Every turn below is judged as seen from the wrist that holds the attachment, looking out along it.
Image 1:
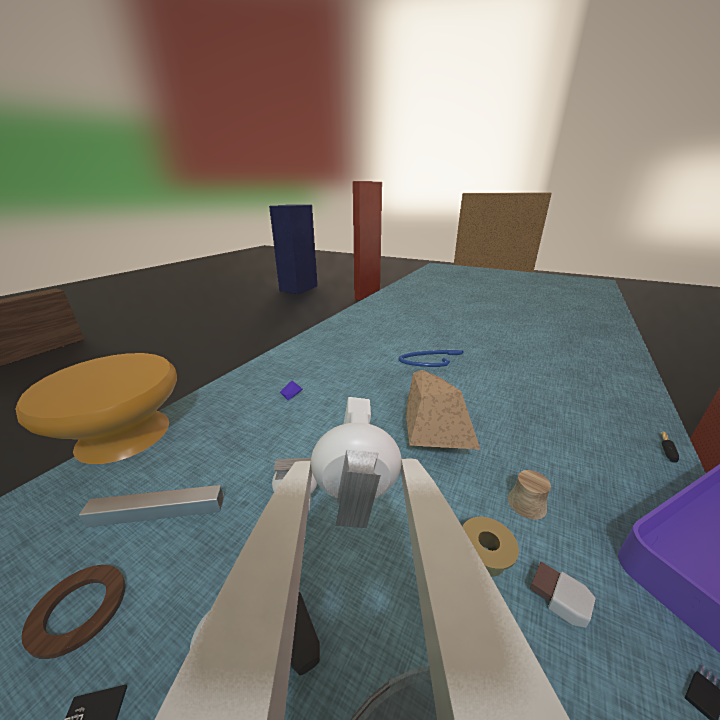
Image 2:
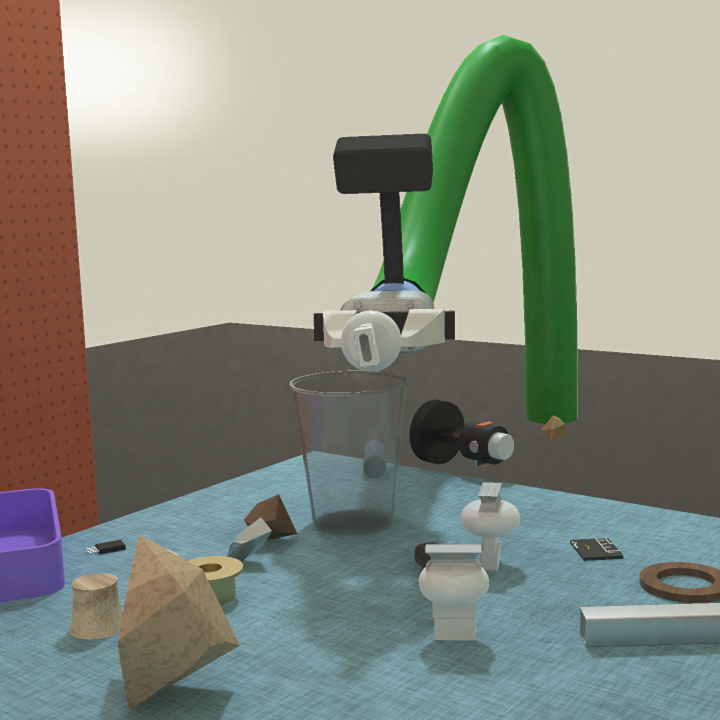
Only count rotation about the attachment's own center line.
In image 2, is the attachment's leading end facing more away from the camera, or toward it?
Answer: toward

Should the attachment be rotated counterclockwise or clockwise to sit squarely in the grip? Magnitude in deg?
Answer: 9° counterclockwise
